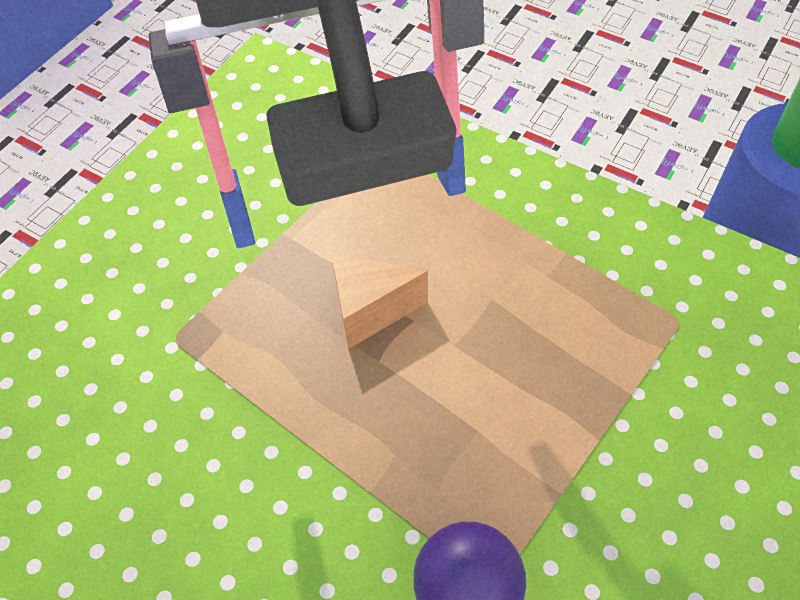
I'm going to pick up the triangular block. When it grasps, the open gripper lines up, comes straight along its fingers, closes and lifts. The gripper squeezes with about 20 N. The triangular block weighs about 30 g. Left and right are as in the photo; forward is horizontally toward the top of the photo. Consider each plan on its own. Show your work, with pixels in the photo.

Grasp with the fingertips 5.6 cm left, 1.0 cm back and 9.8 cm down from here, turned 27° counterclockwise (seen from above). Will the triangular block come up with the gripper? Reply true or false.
Open fingertips: (202, 375) and (332, 275)
Their height above the table: 2.1 cm
Way in: a finger hits the triangular block at (331, 254).
Answer: false

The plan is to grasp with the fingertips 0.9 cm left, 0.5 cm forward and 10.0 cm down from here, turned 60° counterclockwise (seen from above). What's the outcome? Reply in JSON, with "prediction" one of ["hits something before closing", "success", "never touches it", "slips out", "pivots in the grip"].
Open fingertips: (324, 374) and (368, 240)
Their height above the table: 1.9 cm
Way in: clear.
The fingers overlap it by 2.1 cm from their tips.
Width at the pads: 4.4 cm
Once gripped, the pads press on it head-on.
Weight: about 30 g
Center of mass: (369, 296)
The pads can hold that.
Answer: {"prediction": "success"}

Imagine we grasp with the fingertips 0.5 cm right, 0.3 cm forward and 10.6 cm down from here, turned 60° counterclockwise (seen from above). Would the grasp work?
Open fingertips: (348, 382) and (390, 248)
Their height above the table: 1.3 cm
Way in: clear.
The fingers overlap it by 2.7 cm from their tips.
Width at the pads: 4.4 cm
Once gripped, the pads press on it head-on.
Weight: about 30 g
Center of mass: (369, 296)
The pads can hold that.
Answer: Yes.

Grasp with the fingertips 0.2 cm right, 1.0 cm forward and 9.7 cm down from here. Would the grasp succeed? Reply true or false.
Open fingertips: (285, 315) and (442, 274)
Their height above the table: 2.3 cm
Way in: clear.
The fingers overlap it by 1.7 cm from their tips.
Width at the pads: 5.6 cm
Once gripped, the pads press on it head-on.
Weight: about 30 g
Center of mass: (369, 296)
The pads can hold that.
Answer: true

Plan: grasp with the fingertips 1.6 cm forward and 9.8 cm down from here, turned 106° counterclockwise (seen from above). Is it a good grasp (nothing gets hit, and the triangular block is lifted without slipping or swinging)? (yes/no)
Open fingertips: (321, 234) and (405, 346)
Their height above the table: 2.1 cm
Way in: clear.
The fingers overlap it by 1.9 cm from their tips.
Width at the pads: 4.4 cm
Once gripped, the pads press on it head-on.
Weight: about 30 g
Center of mass: (369, 296)
The pads can hold that.
Answer: yes
